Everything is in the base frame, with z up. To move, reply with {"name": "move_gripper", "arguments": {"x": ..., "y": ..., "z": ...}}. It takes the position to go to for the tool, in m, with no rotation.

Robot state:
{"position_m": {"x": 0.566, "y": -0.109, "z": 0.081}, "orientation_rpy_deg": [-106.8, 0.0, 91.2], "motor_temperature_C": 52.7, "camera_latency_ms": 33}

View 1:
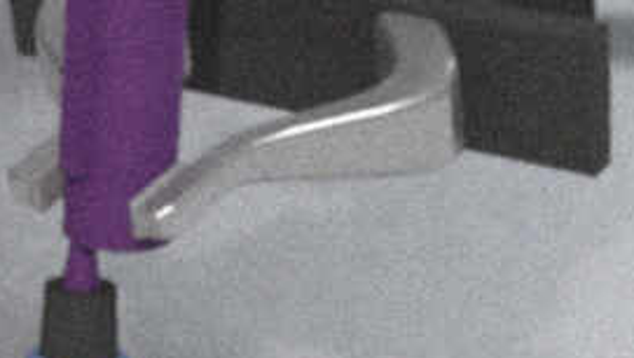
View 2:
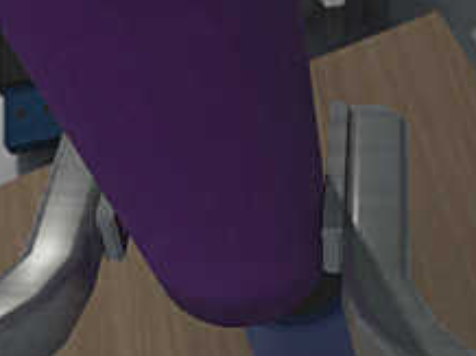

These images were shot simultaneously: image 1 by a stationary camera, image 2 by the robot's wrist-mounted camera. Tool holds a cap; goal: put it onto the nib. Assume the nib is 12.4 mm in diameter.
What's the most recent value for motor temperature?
52.7 C
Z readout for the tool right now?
0.081 m
